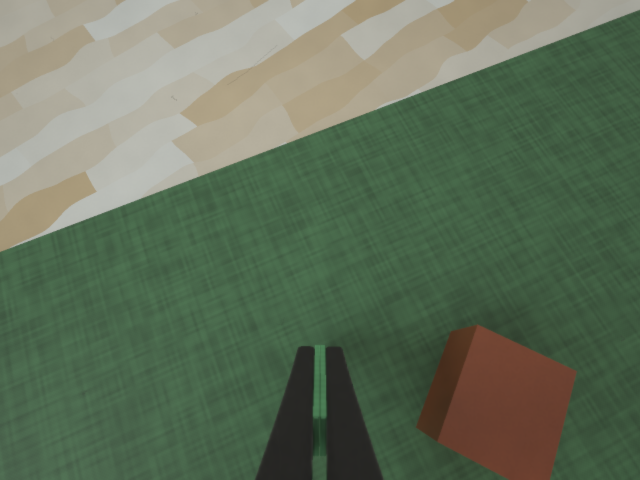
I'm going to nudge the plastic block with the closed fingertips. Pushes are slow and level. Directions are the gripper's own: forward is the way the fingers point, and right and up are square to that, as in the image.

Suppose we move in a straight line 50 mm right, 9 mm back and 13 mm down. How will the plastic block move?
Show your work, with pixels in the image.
The push goes from [320, 360] to [465, 410].
In the image, it goes mostly right.
The center of mass is at [490, 401]. Projected to the push's height, it's at [485, 400].
The push's line passes below the center of mass.
Pushing right, below the center of mass, turns it counterclockwise.
Answer: It slides, and turns counterclockwise by about 40° (seen from above).

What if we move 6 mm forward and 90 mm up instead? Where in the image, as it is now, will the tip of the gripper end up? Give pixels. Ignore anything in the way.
[321, 92]
